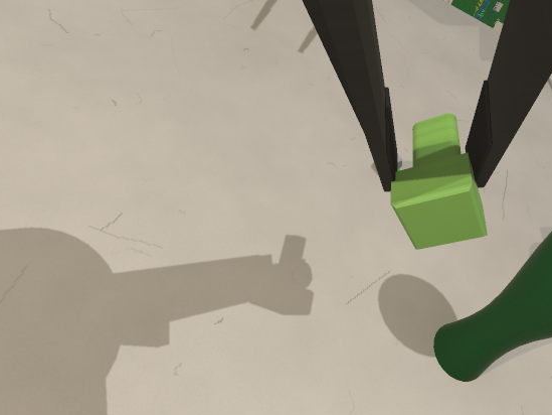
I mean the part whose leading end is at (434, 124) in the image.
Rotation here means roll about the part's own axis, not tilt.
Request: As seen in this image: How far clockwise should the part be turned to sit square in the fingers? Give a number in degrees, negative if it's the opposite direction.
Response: 17

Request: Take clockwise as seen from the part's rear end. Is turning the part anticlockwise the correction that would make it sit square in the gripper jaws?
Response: No

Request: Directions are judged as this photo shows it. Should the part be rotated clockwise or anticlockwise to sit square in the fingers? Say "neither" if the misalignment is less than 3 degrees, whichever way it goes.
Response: Clockwise
